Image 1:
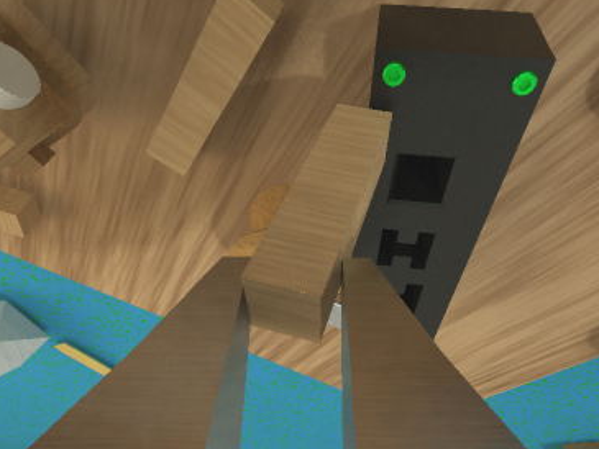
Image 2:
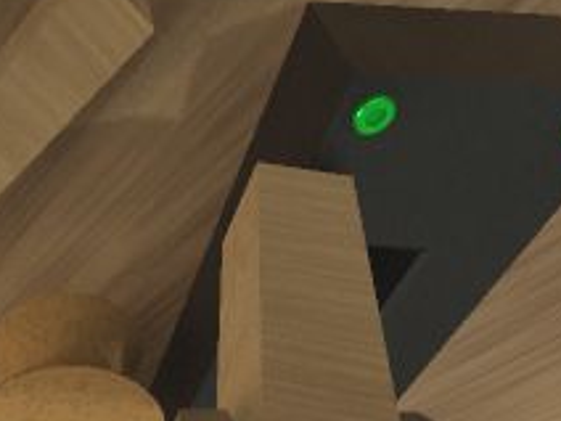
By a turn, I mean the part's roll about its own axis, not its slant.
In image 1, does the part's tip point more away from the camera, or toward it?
away

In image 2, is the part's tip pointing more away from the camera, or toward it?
away
